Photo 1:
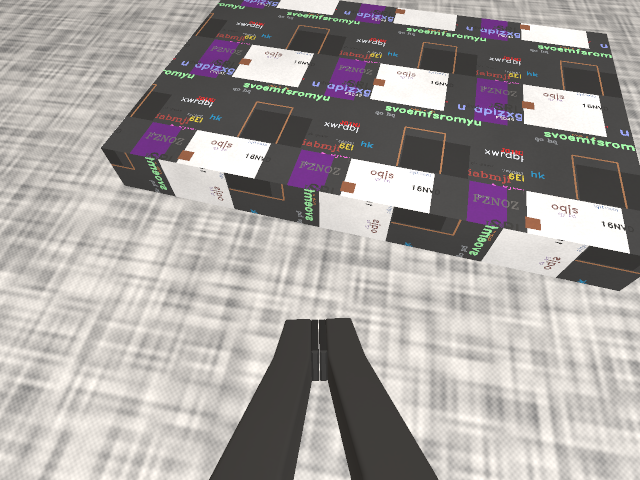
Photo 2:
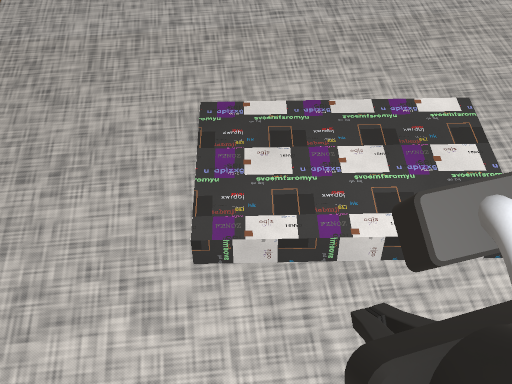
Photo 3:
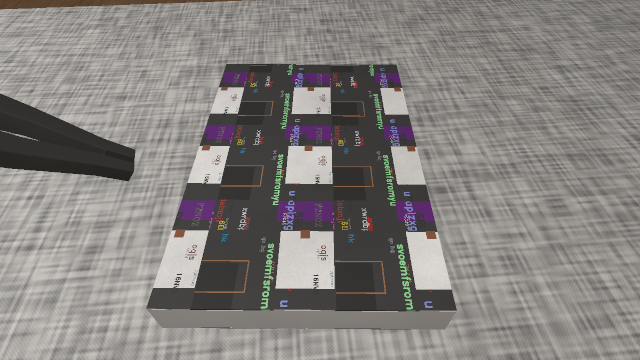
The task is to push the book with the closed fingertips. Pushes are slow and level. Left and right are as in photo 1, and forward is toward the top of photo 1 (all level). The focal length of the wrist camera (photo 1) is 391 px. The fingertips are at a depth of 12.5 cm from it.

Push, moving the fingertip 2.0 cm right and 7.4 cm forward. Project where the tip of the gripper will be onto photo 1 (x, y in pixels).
(366, 164)

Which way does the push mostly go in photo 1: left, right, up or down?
up

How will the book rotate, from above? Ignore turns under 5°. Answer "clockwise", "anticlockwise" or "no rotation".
no rotation
